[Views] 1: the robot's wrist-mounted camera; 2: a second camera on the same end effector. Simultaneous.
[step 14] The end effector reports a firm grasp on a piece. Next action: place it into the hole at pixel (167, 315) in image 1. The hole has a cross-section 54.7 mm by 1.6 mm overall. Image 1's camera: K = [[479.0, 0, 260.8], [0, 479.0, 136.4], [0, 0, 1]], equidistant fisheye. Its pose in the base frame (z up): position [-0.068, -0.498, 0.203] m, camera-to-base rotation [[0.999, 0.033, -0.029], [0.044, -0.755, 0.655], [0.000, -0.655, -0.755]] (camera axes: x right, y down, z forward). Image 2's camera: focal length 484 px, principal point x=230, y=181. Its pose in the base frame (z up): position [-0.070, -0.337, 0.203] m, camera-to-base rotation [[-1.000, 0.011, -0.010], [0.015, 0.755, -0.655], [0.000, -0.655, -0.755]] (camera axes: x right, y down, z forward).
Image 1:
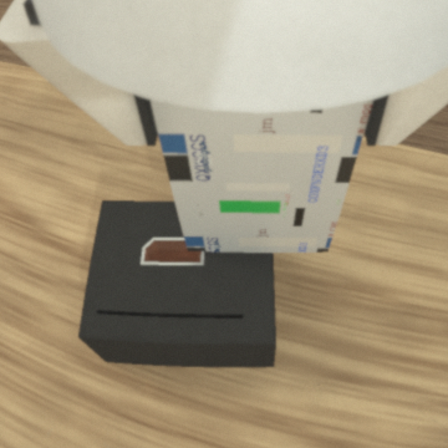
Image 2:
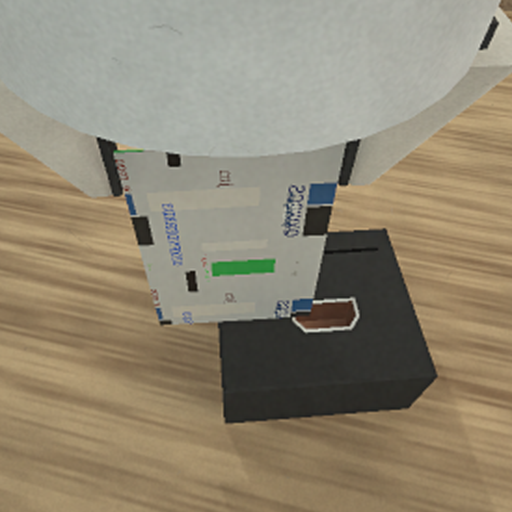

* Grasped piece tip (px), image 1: x=257, y=251
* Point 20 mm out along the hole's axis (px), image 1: x=157, y=294
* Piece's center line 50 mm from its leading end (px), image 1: x=259, y=179
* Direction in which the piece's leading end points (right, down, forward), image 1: [-0.02, 0.63, 0.78]
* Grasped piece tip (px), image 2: x=235, y=319
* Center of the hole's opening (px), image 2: x=311, y=253
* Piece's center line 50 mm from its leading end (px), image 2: x=232, y=237
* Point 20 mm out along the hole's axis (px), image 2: x=318, y=224
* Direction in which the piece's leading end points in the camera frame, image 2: [0.02, 0.68, 0.73]
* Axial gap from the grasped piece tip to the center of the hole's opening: 0.6 mm
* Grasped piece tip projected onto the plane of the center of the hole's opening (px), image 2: x=235, y=320
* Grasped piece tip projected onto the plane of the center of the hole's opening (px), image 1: x=257, y=252

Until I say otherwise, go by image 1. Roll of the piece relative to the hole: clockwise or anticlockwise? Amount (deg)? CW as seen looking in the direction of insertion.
Clockwise, 1.0°

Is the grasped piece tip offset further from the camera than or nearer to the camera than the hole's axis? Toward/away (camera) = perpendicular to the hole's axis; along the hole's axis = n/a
Further

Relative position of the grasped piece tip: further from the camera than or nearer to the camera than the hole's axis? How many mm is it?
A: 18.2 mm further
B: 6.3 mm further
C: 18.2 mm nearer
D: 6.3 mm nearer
A

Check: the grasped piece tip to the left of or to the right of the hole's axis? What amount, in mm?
Right, 38.0 mm

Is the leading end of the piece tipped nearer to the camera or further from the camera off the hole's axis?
Further

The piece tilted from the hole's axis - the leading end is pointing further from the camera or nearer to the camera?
Further

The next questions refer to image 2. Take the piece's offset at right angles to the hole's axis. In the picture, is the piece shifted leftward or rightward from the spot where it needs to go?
It's shifted leftward.

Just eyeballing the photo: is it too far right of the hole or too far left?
It's too far left.
